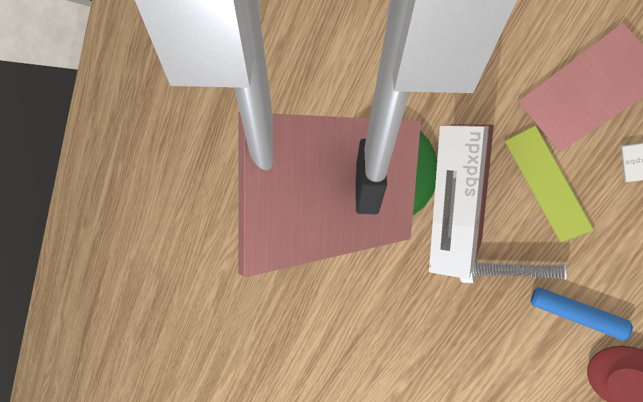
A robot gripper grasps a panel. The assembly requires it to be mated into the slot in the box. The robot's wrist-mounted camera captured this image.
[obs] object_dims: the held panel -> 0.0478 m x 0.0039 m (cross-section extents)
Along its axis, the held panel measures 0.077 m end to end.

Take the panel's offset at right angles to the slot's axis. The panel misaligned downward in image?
No

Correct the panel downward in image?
Yes

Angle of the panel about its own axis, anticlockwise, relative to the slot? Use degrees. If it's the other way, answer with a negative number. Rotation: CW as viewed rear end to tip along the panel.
-1

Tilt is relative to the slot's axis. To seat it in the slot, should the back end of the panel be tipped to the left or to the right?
right

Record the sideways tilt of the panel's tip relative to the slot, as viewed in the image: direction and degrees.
Right, 26°

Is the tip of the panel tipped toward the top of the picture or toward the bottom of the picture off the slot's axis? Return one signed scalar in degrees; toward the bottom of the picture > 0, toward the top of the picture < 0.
2

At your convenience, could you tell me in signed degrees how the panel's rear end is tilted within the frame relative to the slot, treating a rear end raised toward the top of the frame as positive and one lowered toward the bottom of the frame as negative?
+2°

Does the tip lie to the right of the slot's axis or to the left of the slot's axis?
left

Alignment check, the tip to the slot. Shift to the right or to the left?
right
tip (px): (412, 181)
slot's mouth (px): (448, 211)
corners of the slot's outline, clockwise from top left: (446, 170), (456, 170), (450, 251), (440, 249)
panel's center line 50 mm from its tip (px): (315, 190)
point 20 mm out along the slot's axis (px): (443, 218)

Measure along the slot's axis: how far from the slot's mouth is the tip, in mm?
Hard to tell from nearly end-on: roughly 80 to 106 mm. A side view would help.
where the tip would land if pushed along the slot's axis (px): (445, 162)
